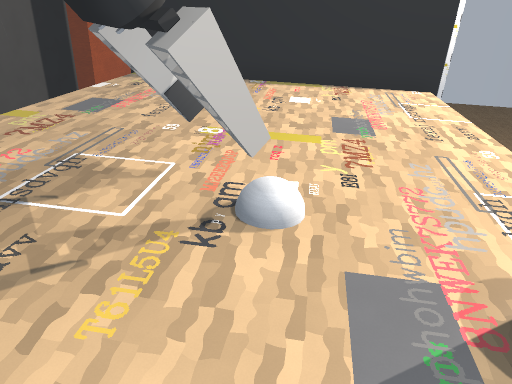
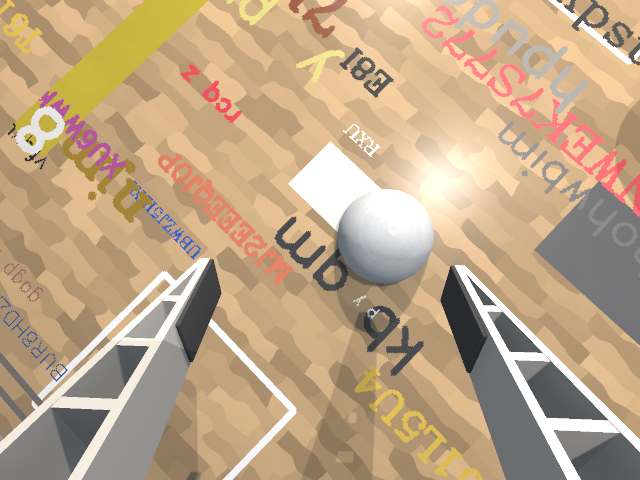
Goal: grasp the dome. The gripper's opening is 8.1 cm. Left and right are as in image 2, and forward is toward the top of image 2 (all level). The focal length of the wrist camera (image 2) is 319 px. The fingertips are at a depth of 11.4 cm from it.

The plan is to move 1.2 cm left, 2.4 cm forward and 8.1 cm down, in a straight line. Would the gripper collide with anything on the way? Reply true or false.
true

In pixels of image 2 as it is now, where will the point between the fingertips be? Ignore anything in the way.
[311, 236]

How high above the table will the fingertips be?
-2.5 cm

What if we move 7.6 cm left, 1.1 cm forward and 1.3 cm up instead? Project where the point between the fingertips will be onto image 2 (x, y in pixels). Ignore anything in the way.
[97, 248]

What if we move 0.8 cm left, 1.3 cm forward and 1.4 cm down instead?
[310, 246]
